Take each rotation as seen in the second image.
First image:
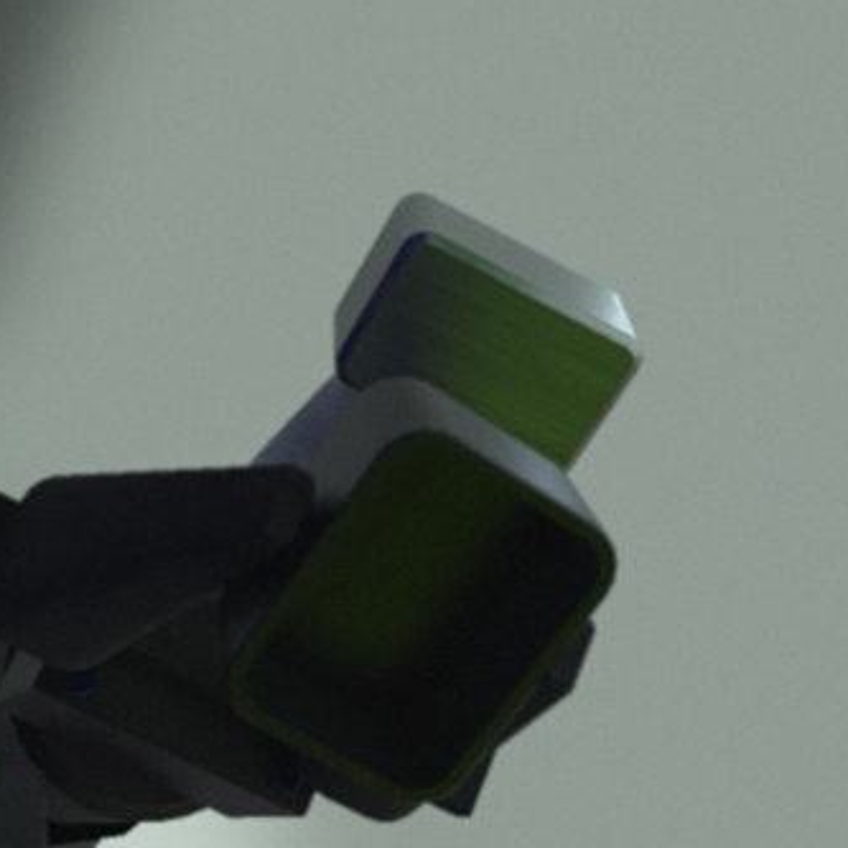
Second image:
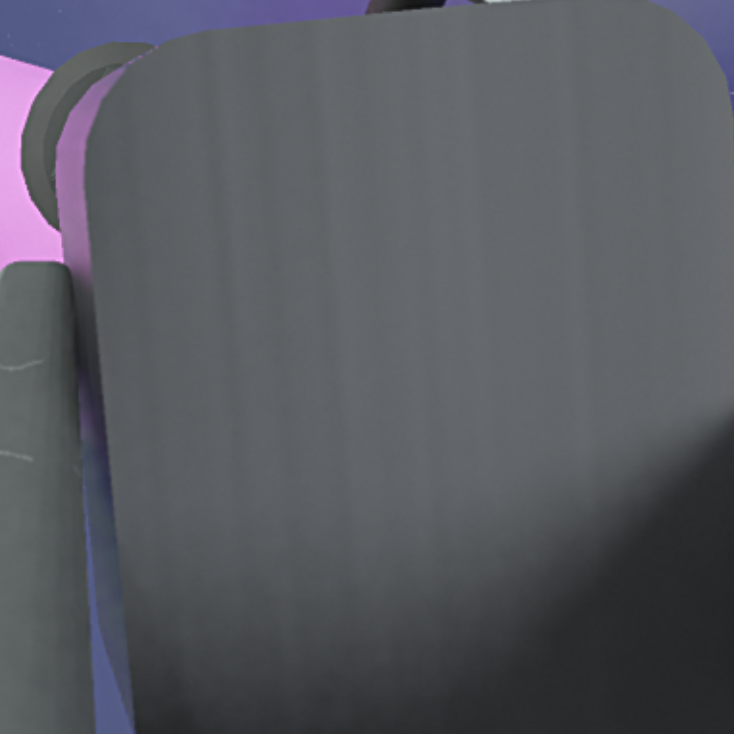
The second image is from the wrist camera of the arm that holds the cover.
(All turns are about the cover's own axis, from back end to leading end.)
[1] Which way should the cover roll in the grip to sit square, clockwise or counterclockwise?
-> Clockwise

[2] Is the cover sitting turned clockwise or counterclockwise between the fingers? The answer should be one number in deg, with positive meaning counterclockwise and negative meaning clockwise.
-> 5
